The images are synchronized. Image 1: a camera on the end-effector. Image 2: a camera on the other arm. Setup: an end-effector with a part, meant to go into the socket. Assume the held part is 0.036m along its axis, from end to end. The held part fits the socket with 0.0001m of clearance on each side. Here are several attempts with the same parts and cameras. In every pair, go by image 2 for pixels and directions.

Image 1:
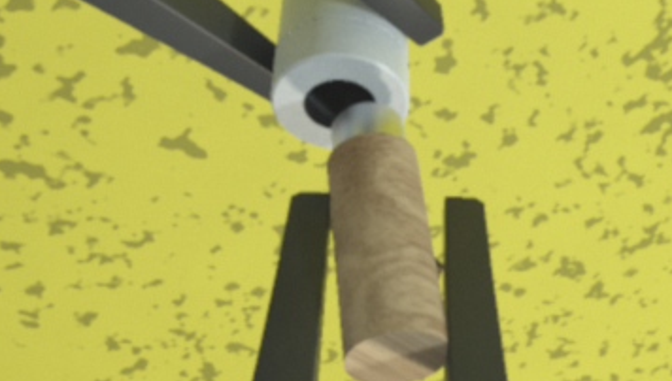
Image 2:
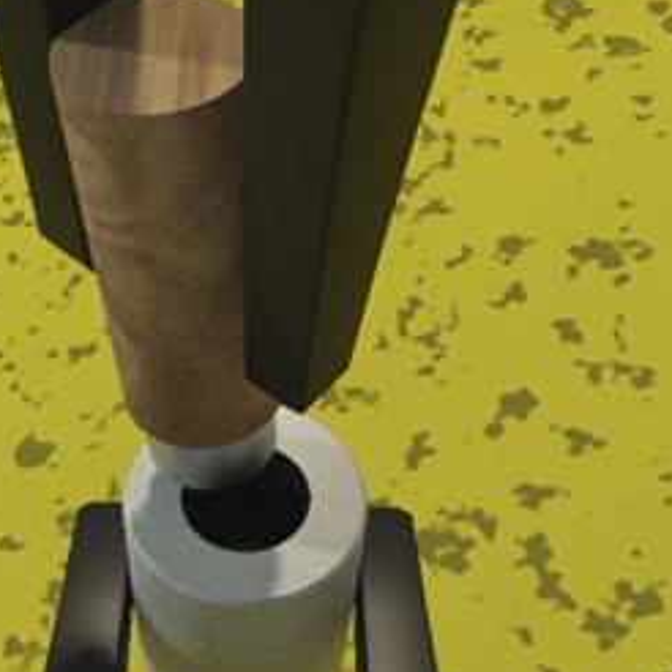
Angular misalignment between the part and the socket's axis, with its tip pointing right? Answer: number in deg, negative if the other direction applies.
+5
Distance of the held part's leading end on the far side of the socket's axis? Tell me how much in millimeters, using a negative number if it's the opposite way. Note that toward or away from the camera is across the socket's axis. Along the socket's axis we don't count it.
+3
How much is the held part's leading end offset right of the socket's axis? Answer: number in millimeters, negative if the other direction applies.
-3
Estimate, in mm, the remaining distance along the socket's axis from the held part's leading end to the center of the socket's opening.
3 mm

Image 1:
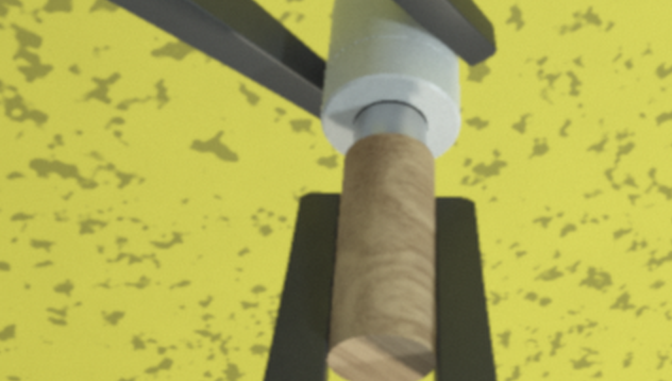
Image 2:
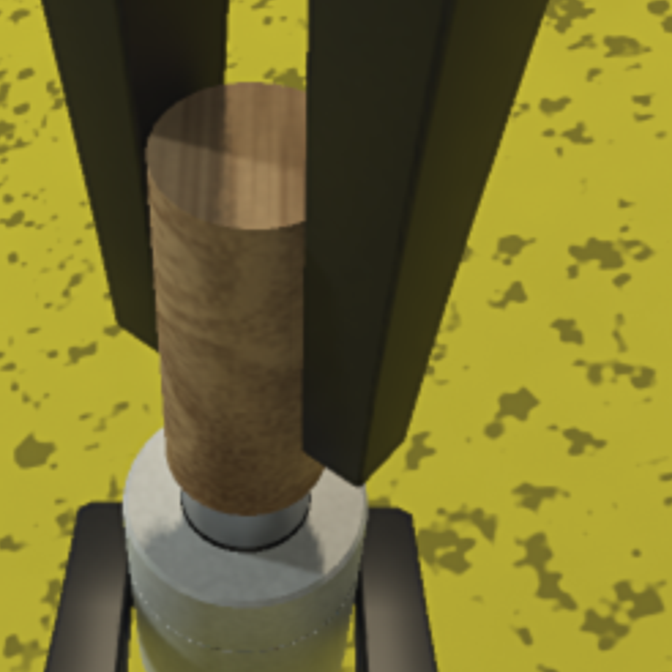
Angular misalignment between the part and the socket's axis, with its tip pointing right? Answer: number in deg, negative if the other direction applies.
0
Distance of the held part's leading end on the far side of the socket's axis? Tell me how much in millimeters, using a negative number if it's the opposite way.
0
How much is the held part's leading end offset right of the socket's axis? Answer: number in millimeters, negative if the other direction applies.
0
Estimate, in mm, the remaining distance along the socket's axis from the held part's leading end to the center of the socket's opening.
0 mm

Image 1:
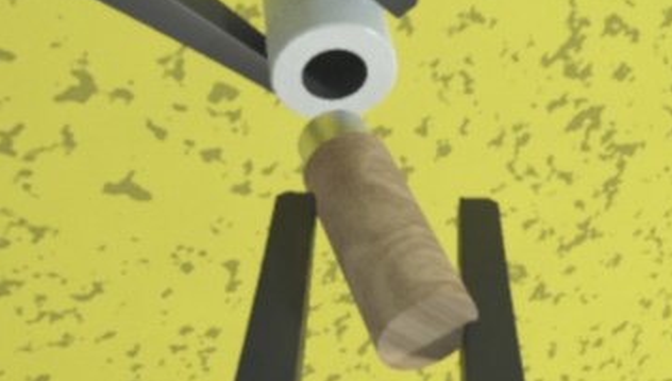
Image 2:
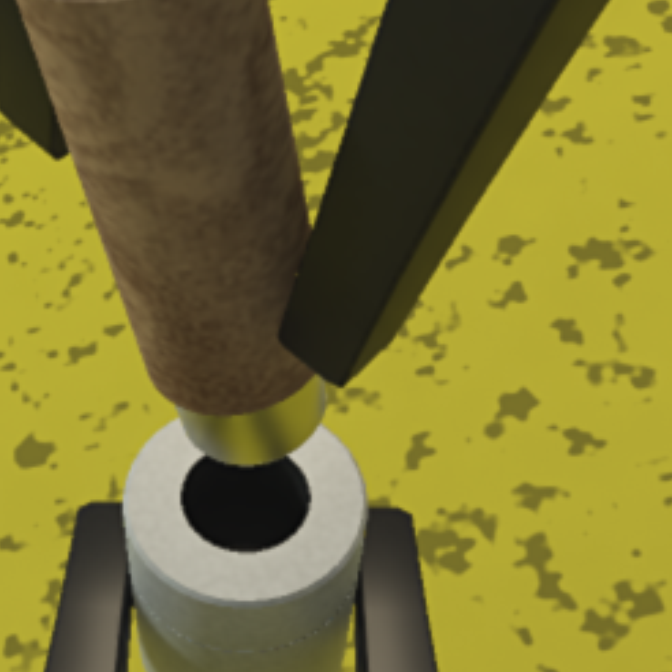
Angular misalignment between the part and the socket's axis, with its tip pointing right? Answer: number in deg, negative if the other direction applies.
+11
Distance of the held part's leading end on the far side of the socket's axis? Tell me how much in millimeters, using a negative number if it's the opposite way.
-3
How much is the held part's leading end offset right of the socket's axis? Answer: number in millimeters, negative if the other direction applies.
+1
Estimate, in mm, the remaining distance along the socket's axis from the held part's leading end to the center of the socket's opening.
16 mm

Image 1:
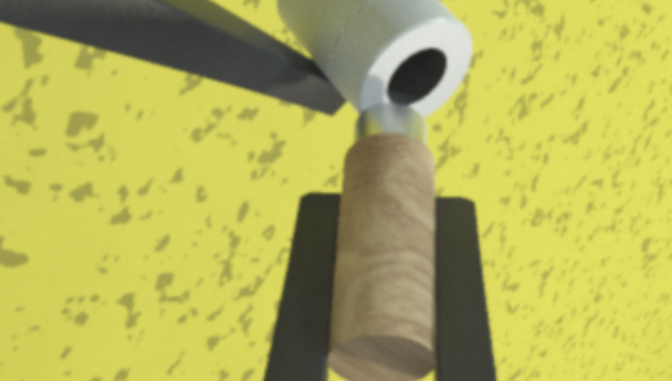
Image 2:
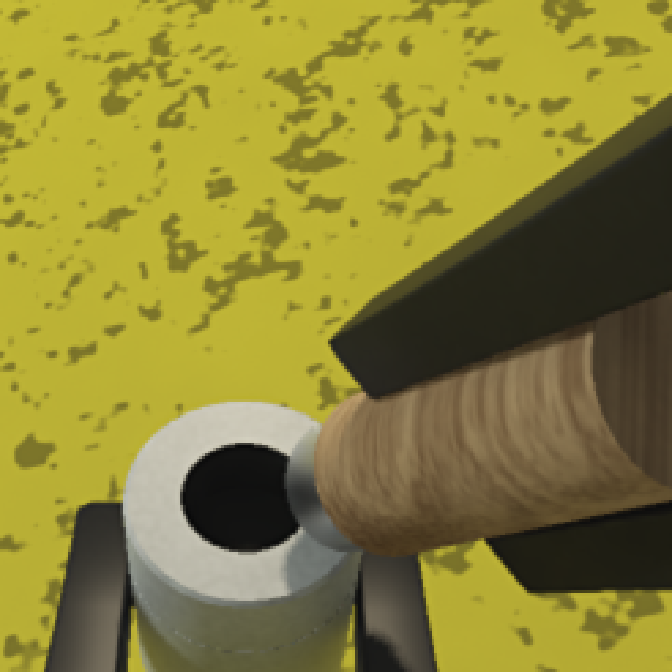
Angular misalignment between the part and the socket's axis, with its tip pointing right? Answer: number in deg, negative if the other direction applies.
-27
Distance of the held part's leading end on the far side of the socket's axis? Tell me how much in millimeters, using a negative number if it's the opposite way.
-1
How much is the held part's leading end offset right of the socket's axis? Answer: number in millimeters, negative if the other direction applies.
+7
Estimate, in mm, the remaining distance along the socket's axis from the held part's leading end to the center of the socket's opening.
3 mm
